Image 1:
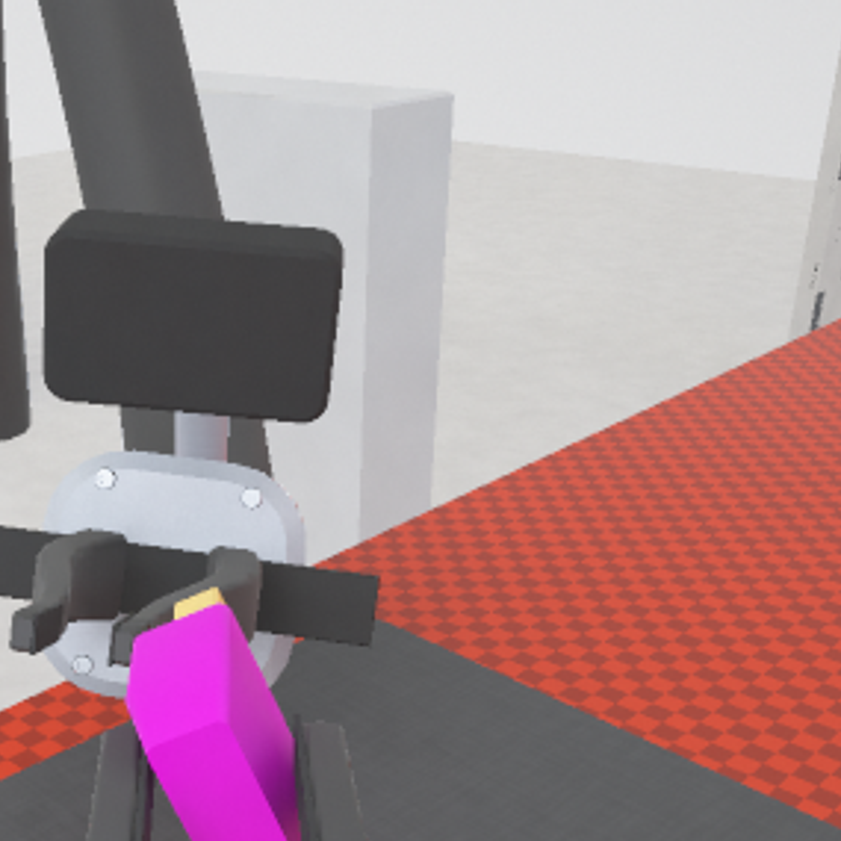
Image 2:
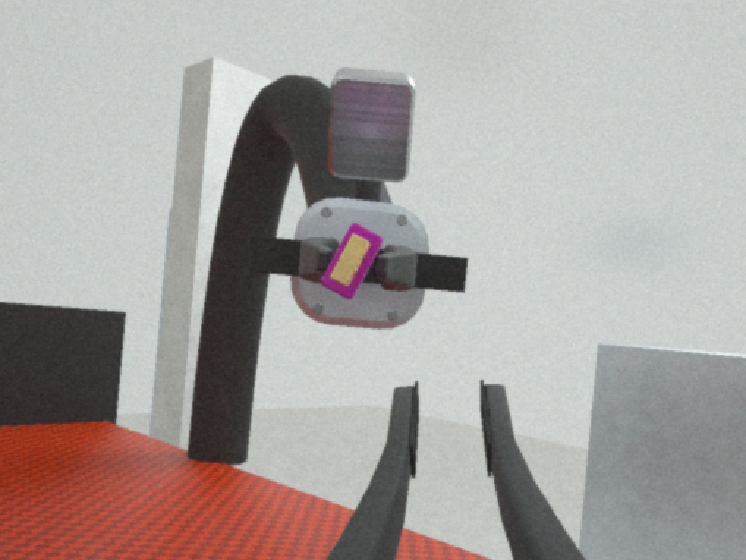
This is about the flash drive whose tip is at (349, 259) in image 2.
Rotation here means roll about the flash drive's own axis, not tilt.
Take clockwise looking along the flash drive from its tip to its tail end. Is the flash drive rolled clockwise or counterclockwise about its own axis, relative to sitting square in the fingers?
Clockwise
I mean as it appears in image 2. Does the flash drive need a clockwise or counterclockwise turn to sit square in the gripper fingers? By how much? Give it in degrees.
Counterclockwise, 23°
